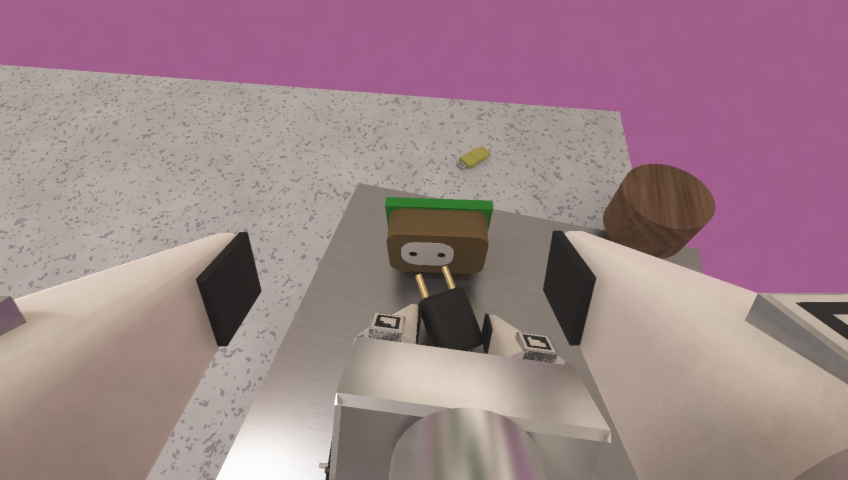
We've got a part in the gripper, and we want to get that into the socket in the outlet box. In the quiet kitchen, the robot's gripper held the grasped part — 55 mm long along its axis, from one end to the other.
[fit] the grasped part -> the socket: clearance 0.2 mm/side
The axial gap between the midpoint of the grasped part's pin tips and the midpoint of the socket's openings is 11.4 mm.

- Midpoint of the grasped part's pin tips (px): (431, 270)
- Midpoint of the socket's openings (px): (427, 254)
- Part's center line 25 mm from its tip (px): (444, 306)
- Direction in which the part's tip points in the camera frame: [-0.33, -0.92, 0.22]
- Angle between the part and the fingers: 62.8°
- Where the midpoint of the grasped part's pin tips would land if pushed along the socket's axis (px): (432, 255)
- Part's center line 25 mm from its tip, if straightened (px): (429, 305)
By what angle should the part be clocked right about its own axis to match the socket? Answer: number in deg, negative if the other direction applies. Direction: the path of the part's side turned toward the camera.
-10.7
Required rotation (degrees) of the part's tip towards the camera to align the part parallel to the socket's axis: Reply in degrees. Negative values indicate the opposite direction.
-21.2
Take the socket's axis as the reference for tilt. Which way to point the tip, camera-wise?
Away from the camera.
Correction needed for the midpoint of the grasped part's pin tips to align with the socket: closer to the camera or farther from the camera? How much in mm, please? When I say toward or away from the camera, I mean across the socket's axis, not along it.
1 mm closer
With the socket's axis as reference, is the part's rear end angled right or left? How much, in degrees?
22.6° right
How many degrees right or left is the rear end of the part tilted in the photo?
22.6° right.
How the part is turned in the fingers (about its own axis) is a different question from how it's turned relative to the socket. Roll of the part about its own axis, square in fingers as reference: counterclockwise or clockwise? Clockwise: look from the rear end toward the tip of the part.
Clockwise
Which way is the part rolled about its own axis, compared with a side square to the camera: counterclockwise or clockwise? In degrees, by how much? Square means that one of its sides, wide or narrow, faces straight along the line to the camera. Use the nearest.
17.4° clockwise
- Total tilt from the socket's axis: 30.6°
